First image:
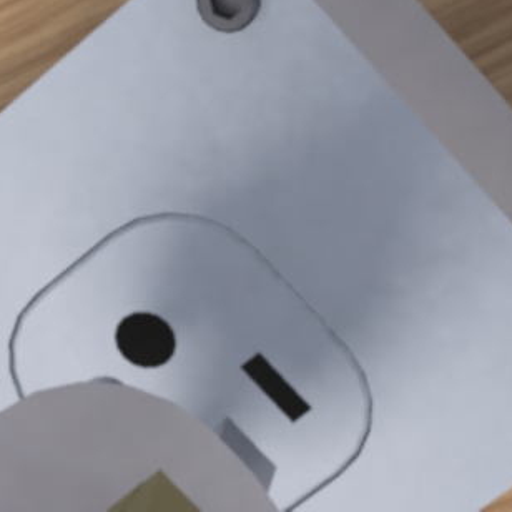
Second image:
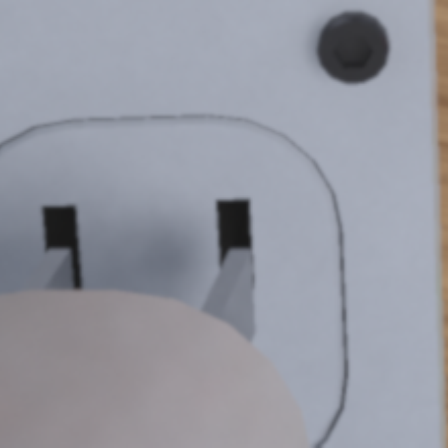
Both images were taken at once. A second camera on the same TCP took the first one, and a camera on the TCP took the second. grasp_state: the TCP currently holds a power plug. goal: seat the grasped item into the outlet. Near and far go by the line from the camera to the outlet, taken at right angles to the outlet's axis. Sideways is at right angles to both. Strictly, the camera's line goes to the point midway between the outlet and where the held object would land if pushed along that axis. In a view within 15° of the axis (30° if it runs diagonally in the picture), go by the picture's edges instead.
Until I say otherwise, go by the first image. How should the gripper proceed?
Swing the power plug's tail end 2° left and 5° farther from the camera, pivoting on its tip. Move the power plug 2 mm closer to the camera. Then slide it straight in.
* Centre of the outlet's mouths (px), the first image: (189, 385)
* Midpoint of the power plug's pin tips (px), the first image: (153, 446)
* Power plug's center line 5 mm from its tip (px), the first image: (138, 476)
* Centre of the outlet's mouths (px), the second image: (153, 310)
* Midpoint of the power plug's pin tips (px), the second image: (158, 355)
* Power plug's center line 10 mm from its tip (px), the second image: (120, 430)
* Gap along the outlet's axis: 8 mm
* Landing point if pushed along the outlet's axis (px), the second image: (174, 303)
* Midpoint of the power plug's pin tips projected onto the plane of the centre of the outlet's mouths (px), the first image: (180, 399)
